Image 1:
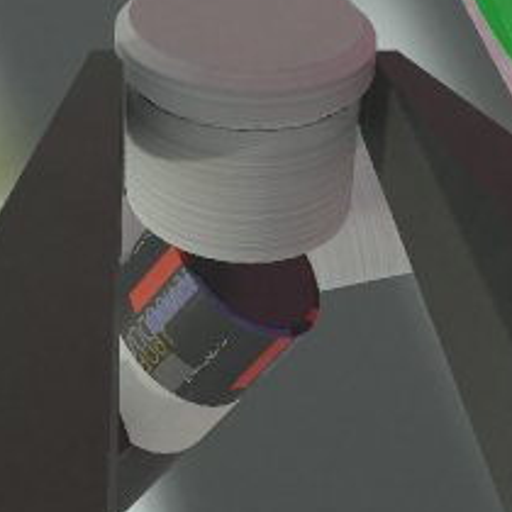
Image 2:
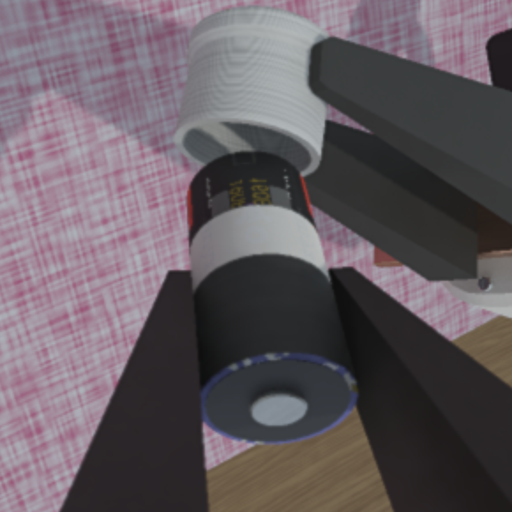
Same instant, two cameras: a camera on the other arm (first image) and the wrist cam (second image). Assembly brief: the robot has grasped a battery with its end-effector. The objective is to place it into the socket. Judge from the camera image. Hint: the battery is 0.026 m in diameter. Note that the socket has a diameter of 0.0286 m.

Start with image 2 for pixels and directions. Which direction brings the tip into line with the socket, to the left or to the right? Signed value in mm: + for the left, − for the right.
2

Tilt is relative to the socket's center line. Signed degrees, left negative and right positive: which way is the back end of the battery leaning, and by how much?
+12°

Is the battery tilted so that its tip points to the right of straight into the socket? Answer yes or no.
no

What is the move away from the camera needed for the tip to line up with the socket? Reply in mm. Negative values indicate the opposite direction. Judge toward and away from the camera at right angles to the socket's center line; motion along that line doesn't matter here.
-3

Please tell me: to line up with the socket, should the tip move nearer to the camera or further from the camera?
Nearer

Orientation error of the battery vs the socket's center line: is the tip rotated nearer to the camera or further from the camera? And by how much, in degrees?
Further, 30°
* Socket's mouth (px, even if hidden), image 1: [237, 186]
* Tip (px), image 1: [246, 252]
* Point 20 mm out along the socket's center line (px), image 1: [232, 298]
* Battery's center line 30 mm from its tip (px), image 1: [140, 369]
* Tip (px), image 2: [245, 196]
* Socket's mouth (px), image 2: [245, 152]
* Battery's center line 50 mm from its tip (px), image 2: [277, 403]
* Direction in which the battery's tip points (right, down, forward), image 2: [-0.03, -0.62, 0.79]
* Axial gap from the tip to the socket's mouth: 9 mm
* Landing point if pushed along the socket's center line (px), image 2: [252, 158]
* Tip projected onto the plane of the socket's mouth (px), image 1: [249, 199]

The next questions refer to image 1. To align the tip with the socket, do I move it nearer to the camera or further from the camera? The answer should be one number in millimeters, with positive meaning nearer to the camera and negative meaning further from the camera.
-3

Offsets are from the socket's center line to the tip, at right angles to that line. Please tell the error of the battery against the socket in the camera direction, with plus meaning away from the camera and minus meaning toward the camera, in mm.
-3 mm
